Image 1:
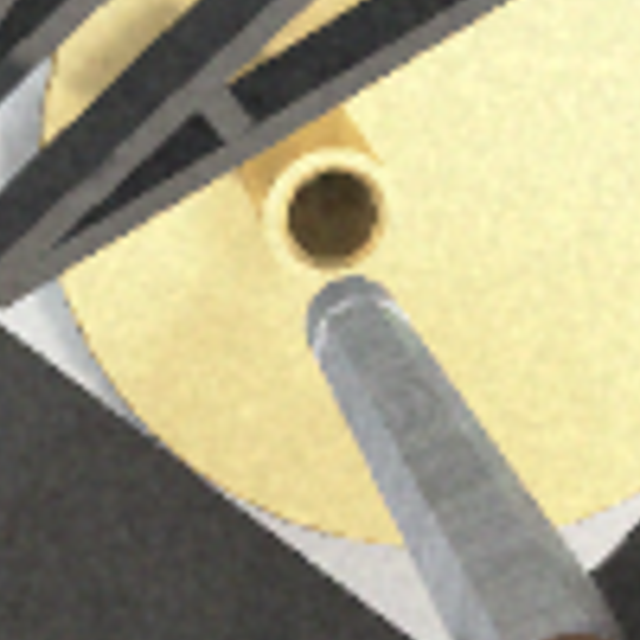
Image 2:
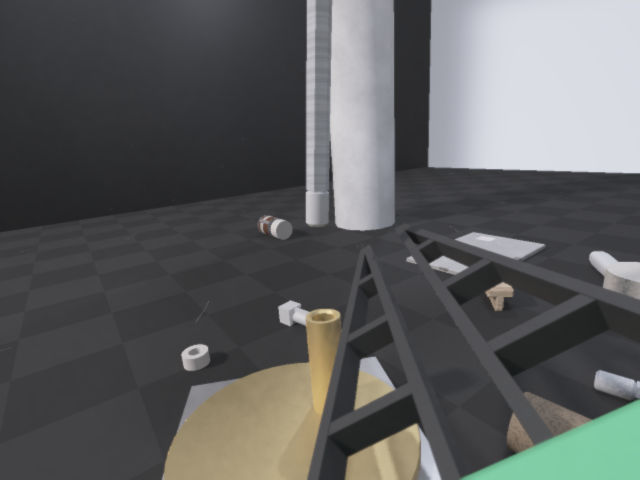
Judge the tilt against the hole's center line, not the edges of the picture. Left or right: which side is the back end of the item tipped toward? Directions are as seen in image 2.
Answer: Right
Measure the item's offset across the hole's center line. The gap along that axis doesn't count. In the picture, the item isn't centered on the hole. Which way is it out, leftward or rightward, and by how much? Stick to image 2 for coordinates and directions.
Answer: Rightward, 0.7 mm
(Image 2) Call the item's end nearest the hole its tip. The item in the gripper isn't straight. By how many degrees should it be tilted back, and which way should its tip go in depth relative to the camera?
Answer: 2°, tip toward the camera
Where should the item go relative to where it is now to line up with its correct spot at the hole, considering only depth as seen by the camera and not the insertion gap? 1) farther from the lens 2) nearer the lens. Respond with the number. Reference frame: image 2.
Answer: 2
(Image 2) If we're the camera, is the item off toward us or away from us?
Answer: away from us
